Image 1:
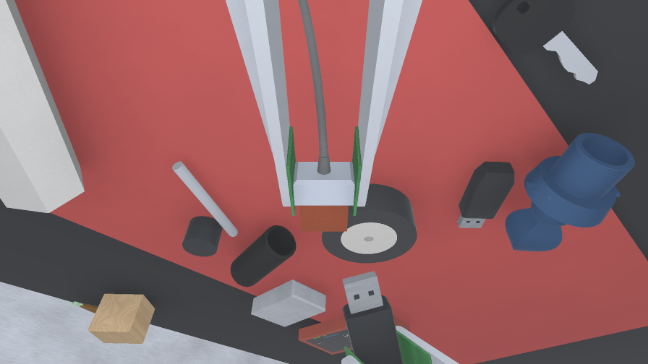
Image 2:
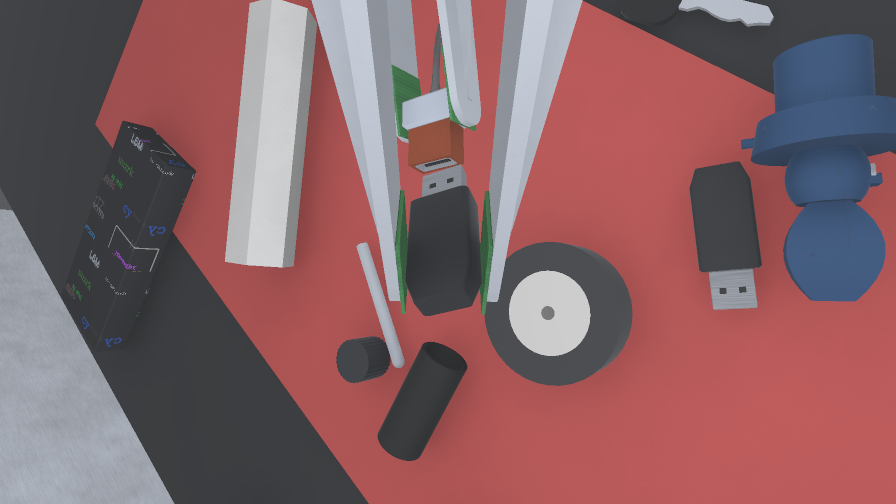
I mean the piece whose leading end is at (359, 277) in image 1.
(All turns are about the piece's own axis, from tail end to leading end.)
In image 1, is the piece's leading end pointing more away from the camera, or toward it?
toward

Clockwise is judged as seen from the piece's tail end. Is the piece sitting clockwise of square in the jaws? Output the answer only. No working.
no
